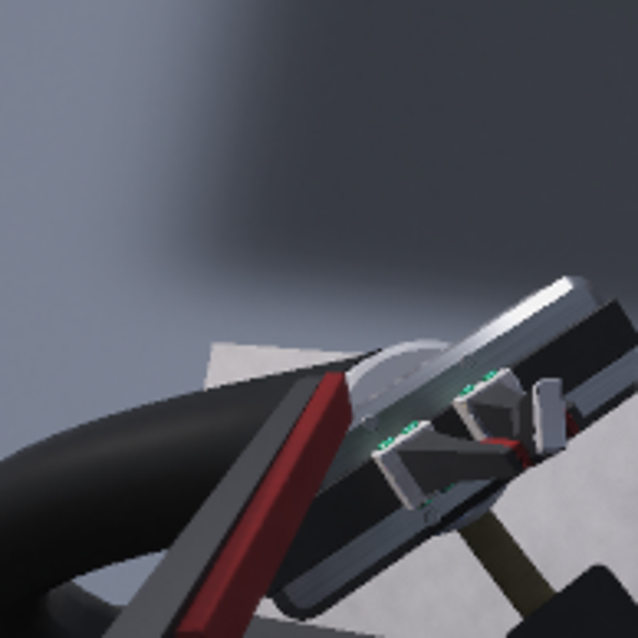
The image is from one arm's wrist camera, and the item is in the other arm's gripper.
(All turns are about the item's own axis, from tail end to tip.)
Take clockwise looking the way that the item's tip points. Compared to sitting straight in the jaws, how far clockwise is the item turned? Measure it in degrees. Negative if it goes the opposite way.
-29
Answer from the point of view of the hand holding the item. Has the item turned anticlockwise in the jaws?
yes
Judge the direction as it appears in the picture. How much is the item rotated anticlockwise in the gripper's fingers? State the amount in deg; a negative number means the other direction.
-29
